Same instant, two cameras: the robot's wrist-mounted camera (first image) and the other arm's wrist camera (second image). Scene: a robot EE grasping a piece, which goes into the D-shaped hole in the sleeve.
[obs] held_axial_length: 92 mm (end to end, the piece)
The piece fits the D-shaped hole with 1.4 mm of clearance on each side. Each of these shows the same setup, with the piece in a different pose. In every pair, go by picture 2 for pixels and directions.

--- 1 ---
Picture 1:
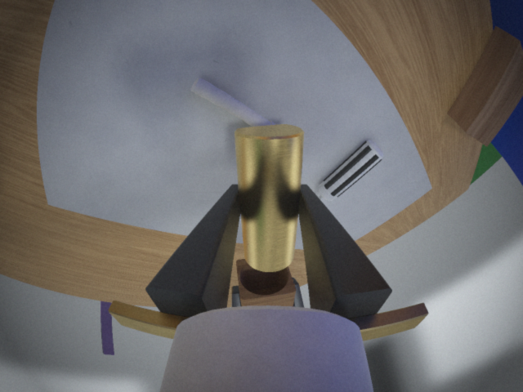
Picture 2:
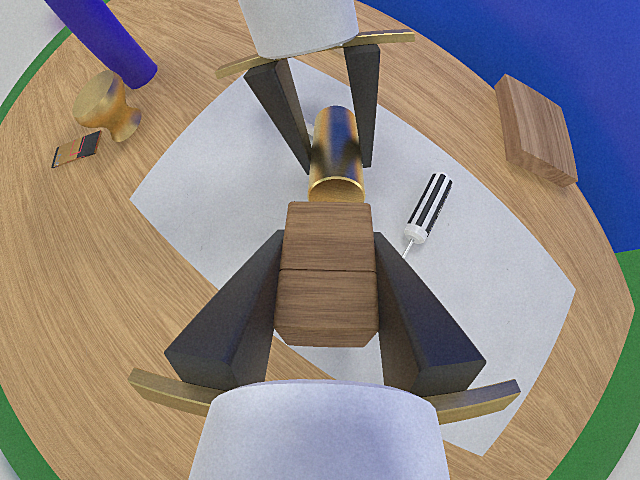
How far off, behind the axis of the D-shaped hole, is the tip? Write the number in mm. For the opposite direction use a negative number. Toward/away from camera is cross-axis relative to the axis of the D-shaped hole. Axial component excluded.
+1.6

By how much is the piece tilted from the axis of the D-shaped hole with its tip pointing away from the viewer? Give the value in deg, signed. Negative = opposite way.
0

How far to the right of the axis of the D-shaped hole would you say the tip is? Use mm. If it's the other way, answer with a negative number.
+4.3

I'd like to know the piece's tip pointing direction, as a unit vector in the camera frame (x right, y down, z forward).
[-0.04, 0.84, -0.54]

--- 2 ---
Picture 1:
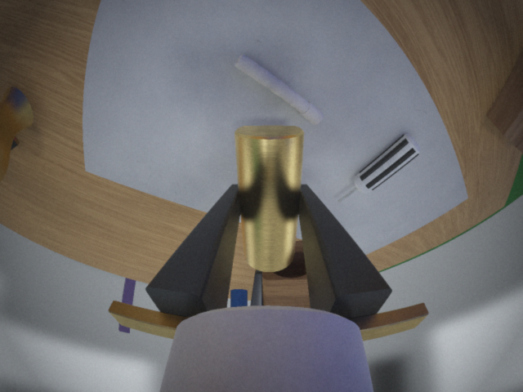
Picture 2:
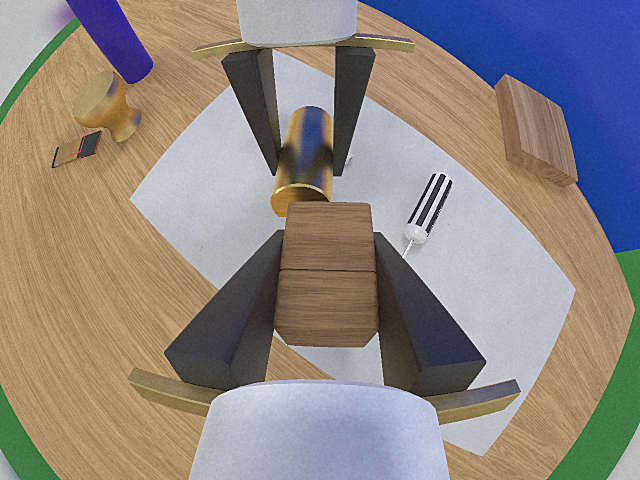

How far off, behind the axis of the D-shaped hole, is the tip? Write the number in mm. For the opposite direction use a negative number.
-3.4

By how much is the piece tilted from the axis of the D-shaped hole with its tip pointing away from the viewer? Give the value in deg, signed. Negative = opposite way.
0

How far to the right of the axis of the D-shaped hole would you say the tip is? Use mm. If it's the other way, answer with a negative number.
-17.2

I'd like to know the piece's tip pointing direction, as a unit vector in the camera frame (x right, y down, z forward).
[-0.04, 0.84, -0.54]

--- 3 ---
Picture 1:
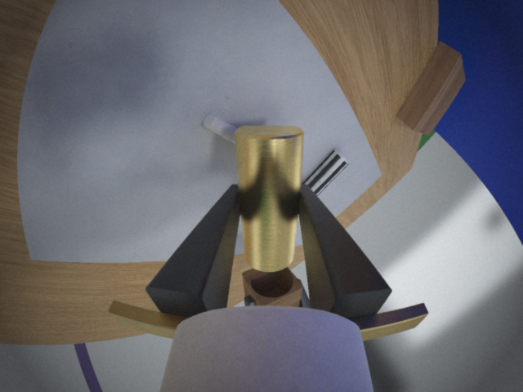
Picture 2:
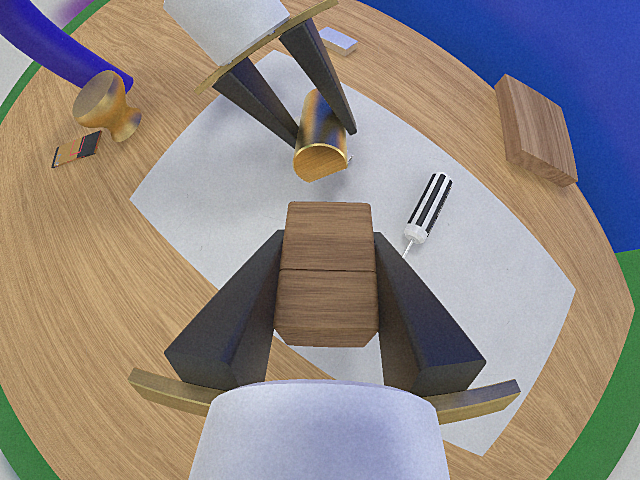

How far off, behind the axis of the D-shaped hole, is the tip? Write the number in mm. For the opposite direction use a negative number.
-6.5

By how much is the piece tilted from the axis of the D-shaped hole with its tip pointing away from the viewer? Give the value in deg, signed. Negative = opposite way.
0

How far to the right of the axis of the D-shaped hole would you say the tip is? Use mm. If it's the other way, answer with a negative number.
-7.1

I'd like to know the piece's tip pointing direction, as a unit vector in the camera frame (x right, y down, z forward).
[-0.04, 0.84, -0.54]

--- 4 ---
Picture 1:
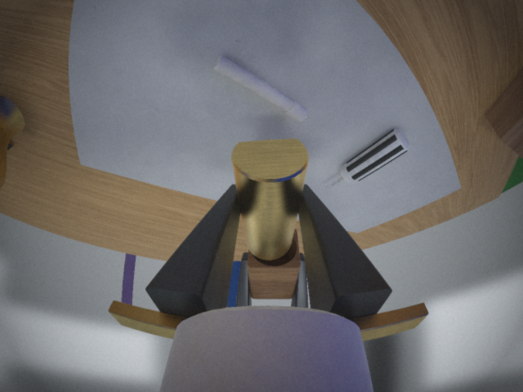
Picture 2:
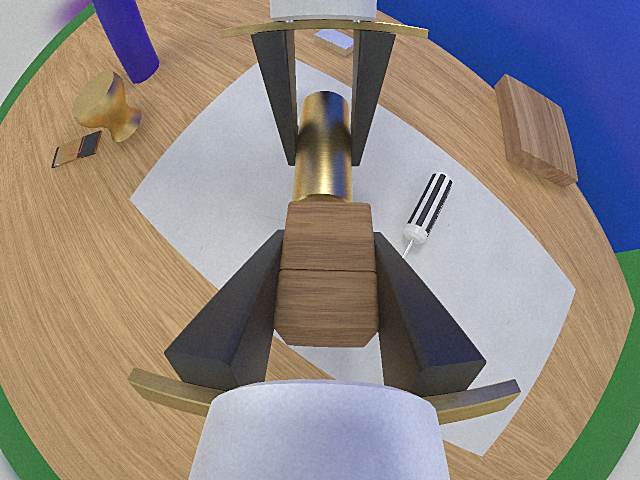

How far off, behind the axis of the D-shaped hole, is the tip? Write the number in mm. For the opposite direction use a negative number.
-0.8

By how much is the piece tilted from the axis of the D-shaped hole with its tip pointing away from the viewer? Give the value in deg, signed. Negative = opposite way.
+13

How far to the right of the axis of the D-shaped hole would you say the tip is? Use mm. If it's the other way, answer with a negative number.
-4.6

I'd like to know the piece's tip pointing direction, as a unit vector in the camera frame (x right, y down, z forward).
[-0.03, 0.94, -0.34]

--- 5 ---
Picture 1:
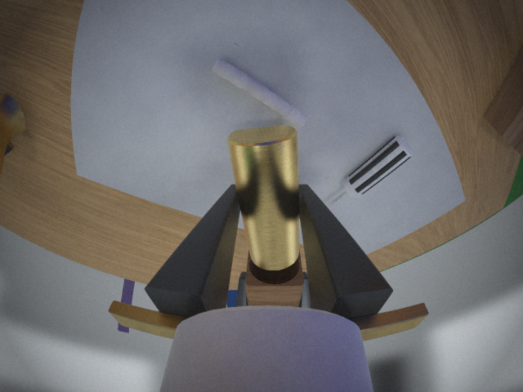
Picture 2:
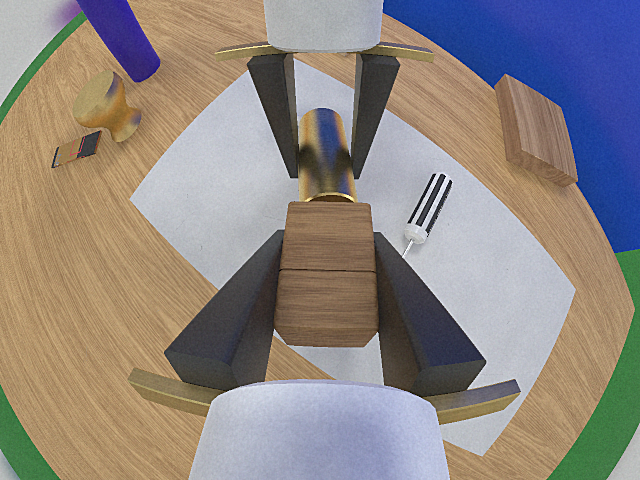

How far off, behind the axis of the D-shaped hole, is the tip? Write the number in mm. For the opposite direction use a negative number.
+2.5

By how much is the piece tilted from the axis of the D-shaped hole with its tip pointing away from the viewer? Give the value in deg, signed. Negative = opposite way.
+3

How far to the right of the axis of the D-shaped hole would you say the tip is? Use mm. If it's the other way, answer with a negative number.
-0.1

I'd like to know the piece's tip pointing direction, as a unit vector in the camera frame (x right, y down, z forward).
[0.05, 0.87, -0.49]

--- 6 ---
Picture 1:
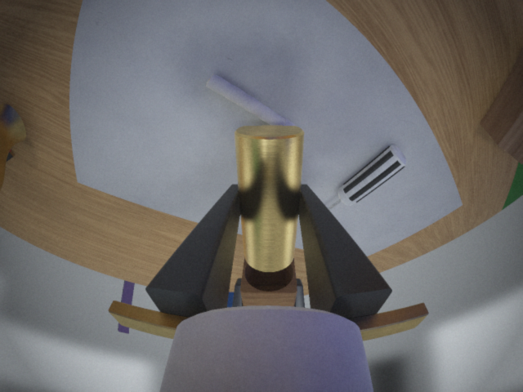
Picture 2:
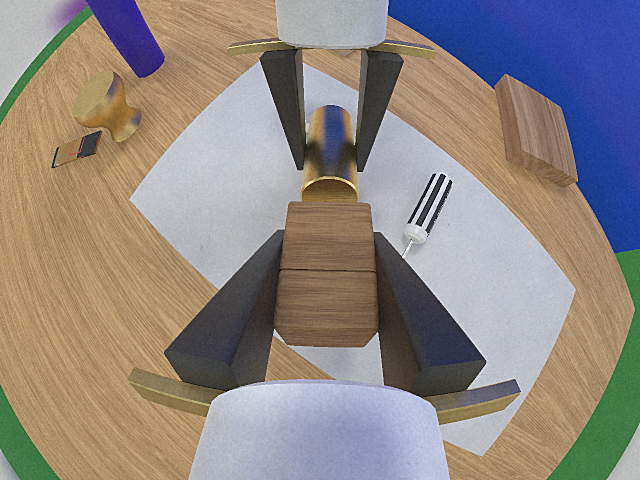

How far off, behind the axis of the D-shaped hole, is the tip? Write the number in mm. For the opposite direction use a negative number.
0.0

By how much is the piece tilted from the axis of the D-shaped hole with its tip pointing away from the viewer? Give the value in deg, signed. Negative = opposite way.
0

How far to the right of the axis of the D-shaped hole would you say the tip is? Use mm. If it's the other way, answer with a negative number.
0.0

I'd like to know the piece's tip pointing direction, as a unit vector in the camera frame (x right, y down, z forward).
[-0.04, 0.84, -0.54]
